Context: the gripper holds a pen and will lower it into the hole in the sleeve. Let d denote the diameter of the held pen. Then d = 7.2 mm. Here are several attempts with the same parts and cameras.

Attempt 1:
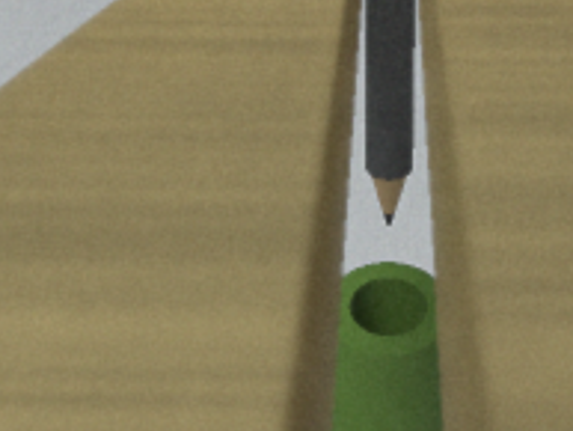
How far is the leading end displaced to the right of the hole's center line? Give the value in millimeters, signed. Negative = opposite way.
0.0
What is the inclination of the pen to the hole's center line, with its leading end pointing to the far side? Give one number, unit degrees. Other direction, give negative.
0
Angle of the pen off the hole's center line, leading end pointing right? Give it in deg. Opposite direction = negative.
0
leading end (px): (388, 224)
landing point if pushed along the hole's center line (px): (388, 305)
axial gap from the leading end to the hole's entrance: 15.2 mm

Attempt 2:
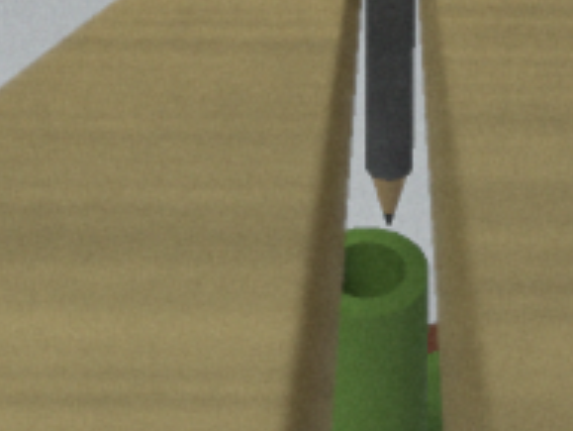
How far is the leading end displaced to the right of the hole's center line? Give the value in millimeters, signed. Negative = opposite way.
3.5
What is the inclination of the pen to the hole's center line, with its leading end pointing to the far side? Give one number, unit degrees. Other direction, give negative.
0
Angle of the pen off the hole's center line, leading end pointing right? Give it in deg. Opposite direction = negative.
0
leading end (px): (388, 224)
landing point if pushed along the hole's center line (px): (388, 269)
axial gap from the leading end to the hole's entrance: 8.4 mm

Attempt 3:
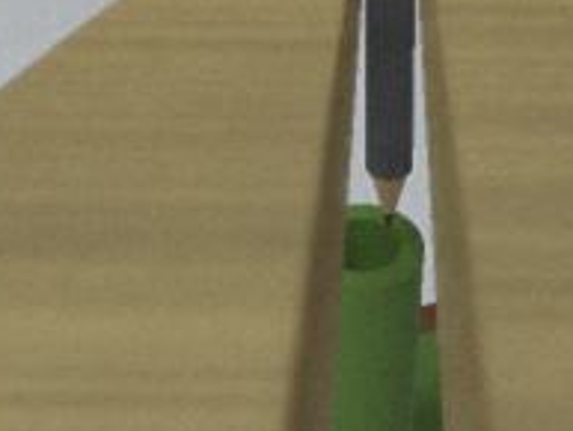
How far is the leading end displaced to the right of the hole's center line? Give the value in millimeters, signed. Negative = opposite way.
4.0
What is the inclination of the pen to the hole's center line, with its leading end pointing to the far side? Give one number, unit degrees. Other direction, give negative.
0
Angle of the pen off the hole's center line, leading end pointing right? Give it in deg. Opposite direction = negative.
2
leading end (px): (388, 224)
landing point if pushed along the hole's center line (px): (387, 252)
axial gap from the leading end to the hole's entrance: 5.1 mm

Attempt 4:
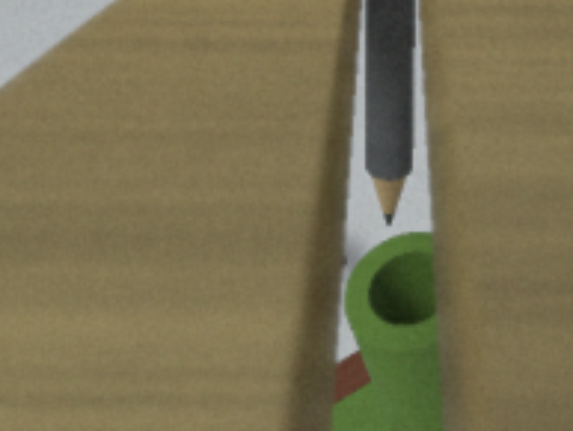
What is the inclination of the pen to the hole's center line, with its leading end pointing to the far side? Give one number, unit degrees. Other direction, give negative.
-6
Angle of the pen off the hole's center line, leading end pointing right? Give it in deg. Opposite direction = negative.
-16
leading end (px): (388, 224)
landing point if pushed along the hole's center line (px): (393, 237)
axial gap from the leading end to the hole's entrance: 3.0 mm

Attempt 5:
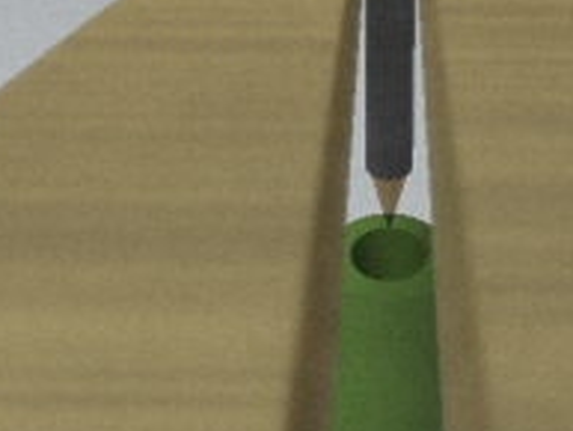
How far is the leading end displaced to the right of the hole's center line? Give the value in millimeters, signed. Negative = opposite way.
0.1
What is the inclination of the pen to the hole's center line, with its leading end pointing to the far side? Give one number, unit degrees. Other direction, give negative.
0
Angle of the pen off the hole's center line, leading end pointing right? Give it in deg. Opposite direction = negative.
0
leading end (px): (388, 224)
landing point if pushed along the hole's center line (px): (388, 264)
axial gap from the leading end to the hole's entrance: 7.4 mm

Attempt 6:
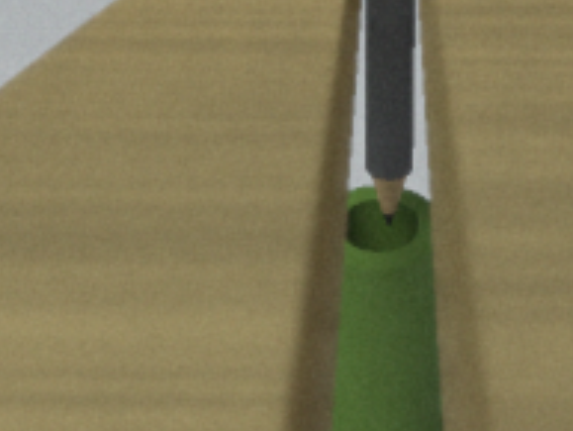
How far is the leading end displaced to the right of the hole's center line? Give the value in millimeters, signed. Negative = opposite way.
1.5
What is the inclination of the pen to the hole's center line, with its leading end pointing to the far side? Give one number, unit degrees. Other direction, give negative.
0
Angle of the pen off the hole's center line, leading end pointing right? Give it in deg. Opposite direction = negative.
0
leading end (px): (388, 224)
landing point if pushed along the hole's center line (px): (388, 225)
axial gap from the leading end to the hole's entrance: 0.2 mm
